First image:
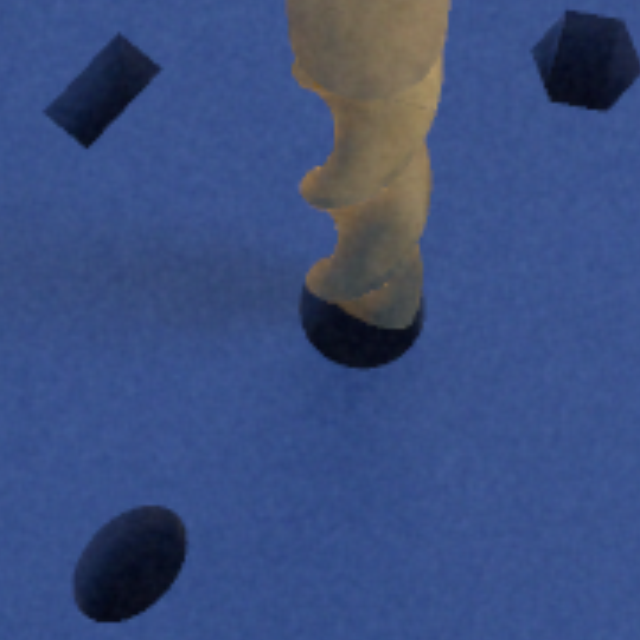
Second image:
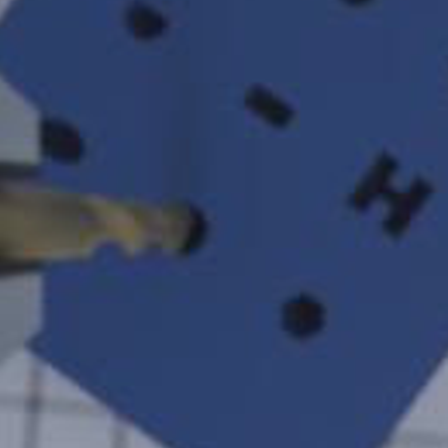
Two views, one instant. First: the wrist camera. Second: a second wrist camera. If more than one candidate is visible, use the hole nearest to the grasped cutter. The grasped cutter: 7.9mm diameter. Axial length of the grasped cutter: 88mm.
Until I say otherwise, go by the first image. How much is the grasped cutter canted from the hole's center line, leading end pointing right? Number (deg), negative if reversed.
1
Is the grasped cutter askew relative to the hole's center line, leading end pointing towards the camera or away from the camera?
away
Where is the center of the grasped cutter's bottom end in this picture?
[364, 293]
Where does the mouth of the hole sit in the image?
[362, 308]
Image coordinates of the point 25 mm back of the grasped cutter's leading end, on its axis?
[365, 178]
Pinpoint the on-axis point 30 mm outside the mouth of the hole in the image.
[378, 156]
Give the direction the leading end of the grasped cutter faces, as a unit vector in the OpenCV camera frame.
[0.03, 0.13, 0.99]
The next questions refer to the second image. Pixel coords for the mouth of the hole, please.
[180, 228]
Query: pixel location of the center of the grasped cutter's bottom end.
[176, 229]
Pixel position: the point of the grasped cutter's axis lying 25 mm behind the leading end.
[128, 227]
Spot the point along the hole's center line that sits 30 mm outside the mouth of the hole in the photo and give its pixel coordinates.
[130, 231]
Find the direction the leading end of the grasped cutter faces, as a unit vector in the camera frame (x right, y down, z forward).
[0.04, 0.01, 1.00]
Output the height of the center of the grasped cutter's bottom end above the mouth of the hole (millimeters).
3.3
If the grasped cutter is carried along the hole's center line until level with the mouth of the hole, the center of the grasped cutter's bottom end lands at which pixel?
[181, 229]
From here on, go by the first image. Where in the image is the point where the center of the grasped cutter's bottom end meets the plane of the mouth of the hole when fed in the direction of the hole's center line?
[362, 307]
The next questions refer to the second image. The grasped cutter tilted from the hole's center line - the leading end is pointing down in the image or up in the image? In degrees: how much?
1° down
